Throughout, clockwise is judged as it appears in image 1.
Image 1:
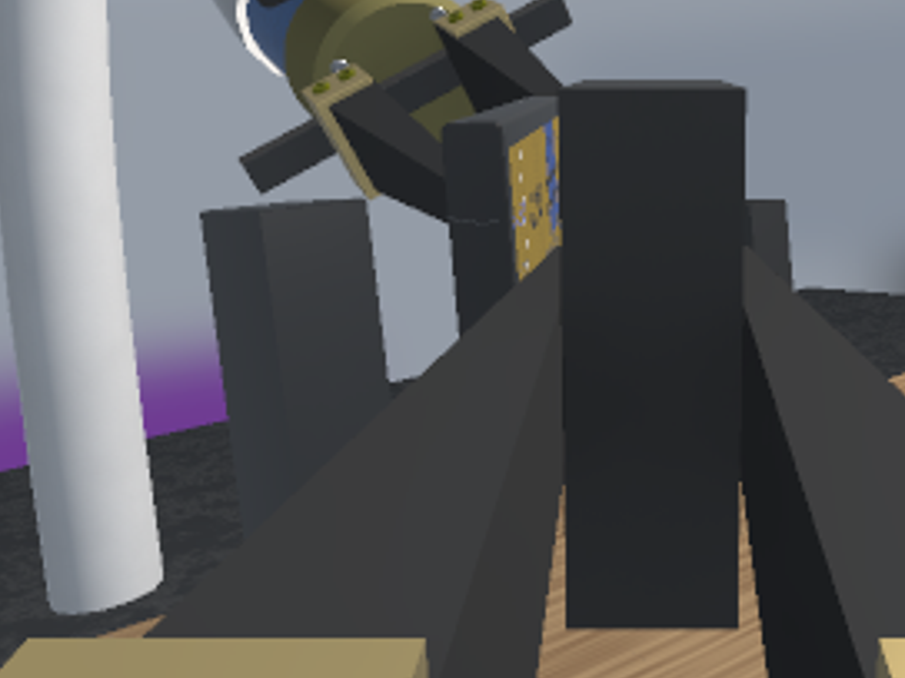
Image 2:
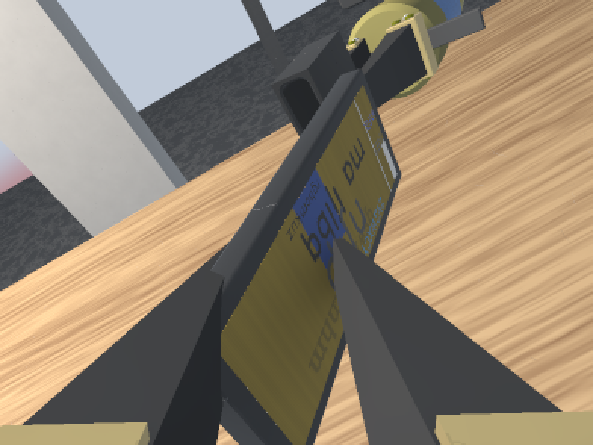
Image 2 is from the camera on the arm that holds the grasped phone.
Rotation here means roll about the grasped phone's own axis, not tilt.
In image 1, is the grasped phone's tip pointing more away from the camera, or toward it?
Toward
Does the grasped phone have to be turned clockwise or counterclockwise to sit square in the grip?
Counterclockwise
